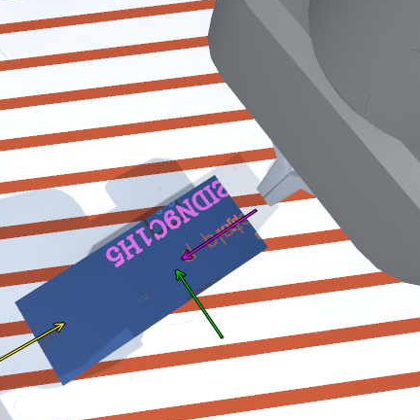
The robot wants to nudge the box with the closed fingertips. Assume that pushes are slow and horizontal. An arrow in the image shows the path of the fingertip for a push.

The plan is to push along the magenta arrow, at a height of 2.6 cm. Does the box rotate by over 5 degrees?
No
